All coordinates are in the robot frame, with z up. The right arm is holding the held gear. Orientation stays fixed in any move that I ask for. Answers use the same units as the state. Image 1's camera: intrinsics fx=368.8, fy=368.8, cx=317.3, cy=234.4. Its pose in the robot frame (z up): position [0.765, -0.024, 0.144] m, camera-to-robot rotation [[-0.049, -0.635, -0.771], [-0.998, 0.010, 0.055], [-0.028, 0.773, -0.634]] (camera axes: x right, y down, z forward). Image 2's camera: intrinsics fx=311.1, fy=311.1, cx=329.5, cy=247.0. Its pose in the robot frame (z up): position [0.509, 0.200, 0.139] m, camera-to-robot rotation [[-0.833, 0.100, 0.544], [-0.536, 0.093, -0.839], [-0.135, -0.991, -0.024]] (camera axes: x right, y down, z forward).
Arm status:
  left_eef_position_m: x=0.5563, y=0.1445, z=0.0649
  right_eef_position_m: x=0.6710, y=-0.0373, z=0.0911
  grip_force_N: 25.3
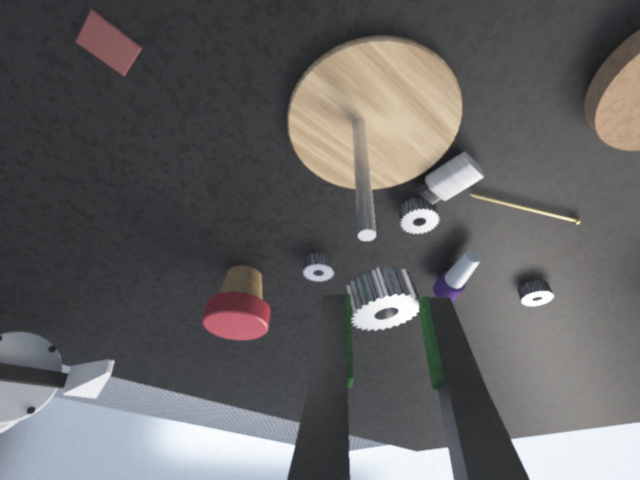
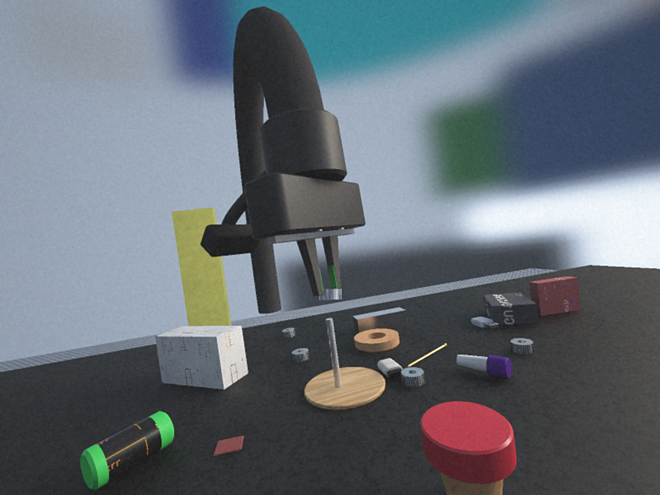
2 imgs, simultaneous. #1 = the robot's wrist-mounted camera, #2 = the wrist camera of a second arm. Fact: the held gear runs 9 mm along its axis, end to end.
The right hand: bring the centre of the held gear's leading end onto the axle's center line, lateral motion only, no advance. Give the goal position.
x=0.6737, y=-0.0349, z=0.0911

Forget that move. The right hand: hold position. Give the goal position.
x=0.6710, y=-0.0373, z=0.0911
